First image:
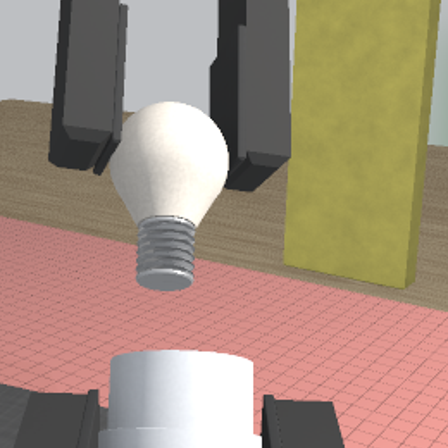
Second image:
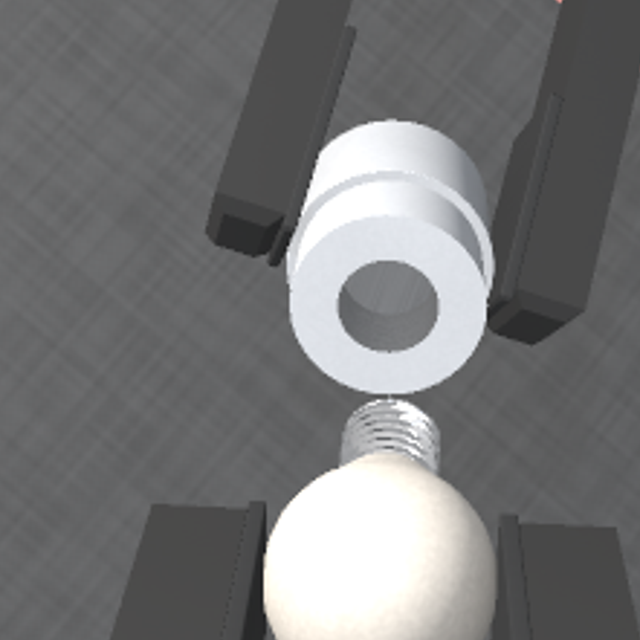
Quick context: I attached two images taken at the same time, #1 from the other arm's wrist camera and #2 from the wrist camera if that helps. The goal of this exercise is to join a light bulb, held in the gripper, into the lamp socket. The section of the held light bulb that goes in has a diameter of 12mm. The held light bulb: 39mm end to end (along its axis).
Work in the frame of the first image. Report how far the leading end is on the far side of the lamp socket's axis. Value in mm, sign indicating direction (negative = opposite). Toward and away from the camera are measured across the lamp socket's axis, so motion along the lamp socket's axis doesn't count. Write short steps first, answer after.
The first image: leading end at x=164, y=282, lamp socket at x=181, y=362
The second image: leading end at x=391, y=436, lamp socket at x=388, y=306
Let g be the gap along the axis, d the offset away from the first image's camera, and s the offset to the right in the first image
s ≈ -3.7 mm
In the first image it looks 15.7 mm out along the axis: 0.99 g - 0.16 d = 15.7
In the second image it looks 16.0 mm out along the axis: 0.42 g + 0.87 d - 0.24 s = 16.0
Solving: g = 17.3 mm, d = 9.0 mm
So: 9.0
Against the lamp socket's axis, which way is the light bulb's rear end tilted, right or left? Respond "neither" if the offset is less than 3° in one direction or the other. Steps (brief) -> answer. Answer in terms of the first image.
Leading end at x=164, y=282
30 mm back along its center line: x=169, y=148
If it were straight, that would be at x=168, y=143
The difference has a component of 0.4 px right
At about 4.73 px/mm, that's 0.4 / 4.73 = 0.1 mm
Its rear end leans asin(0.1 / 30) = 0° that way
So: neither
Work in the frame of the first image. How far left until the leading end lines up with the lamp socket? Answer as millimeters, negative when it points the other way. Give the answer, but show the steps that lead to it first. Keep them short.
Leading end at x=164, y=282, lamp socket at x=181, y=362
Gap along the axis ≈ 17.4 mm
Pushed straight in, it lands at x=161, y=369
Its miss has a component of 19.7 px left
Scale that way ≈ 5.32 px/mm
Offset = 19.7 / 5.32 = 3.7 mm
So: -3.7
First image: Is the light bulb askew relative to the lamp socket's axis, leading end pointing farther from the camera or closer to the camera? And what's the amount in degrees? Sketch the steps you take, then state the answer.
Leading end at x=164, y=282
30 mm back along its center line: x=169, y=148
If it were straight, that would be at x=168, y=143
The difference has a component of 4.6 px farther from the camera
At about 1.89 px/mm, that's 4.6 / 1.89 = 2.4 mm
Its rear end leans asin(2.4 / 30) = 5° that way, so its leading end points closer to the camera
So: closer, 5°
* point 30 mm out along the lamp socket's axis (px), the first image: x=185, y=208
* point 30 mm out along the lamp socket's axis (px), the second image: x=382, y=418
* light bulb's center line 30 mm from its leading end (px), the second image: x=378, y=599
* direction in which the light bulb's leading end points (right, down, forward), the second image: [0.08, -0.43, 0.90]
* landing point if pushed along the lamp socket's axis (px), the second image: x=393, y=371
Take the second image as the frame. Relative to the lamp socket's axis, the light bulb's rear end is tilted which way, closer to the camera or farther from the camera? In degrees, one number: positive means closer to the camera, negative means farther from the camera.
-4
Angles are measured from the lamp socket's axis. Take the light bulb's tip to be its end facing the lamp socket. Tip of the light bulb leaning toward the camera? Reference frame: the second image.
Yes
